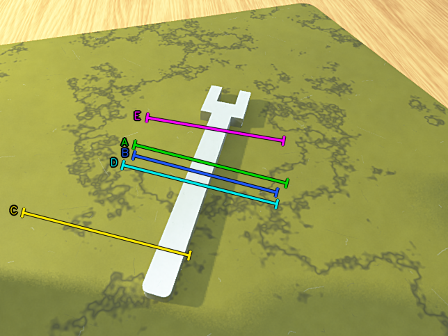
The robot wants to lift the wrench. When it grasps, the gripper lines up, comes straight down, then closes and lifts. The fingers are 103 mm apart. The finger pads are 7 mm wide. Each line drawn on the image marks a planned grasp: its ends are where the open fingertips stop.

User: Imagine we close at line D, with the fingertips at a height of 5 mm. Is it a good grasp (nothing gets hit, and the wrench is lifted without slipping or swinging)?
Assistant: Yes
